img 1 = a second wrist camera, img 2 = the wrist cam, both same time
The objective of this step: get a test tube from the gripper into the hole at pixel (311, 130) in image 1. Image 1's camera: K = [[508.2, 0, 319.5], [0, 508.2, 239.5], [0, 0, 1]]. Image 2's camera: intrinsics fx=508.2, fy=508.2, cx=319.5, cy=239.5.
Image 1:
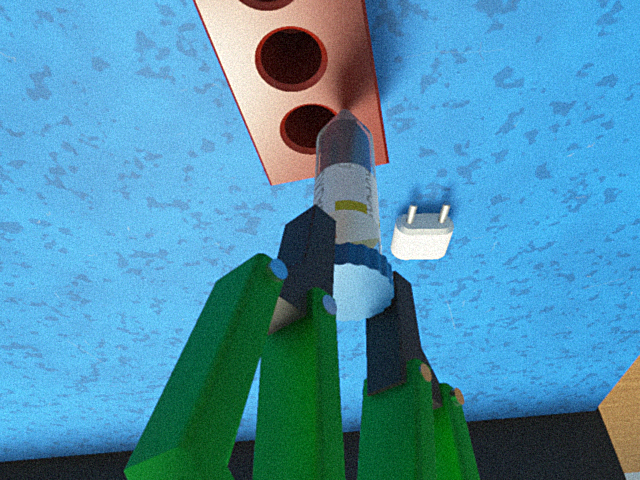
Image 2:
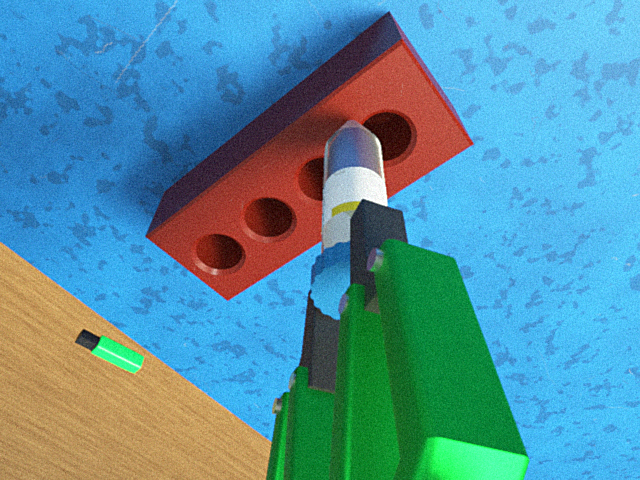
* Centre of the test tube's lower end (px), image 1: (344, 114)
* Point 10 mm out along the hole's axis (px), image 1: (312, 146)
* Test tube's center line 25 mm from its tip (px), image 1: (345, 154)
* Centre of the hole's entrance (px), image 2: (385, 139)
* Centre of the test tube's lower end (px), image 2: (351, 125)
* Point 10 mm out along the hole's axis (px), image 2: (387, 151)
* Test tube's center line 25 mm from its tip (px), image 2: (353, 162)
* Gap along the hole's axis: 2.6 mm
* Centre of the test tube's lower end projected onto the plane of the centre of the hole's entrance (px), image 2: (351, 122)
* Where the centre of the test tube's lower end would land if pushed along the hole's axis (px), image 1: (344, 110)

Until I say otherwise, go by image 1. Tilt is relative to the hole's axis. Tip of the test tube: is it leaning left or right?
Right.

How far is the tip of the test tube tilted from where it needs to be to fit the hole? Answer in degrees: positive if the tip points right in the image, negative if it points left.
+4°

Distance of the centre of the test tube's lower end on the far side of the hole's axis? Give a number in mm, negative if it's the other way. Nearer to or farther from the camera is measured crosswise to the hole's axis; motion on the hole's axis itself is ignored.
-8.1

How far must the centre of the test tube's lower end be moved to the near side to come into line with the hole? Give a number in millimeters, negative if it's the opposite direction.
-8.1

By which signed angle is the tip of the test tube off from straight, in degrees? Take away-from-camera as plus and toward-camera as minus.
+5°

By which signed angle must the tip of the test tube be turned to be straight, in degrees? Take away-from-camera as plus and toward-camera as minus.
-5°

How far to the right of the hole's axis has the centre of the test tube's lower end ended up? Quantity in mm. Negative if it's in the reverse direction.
+13.4
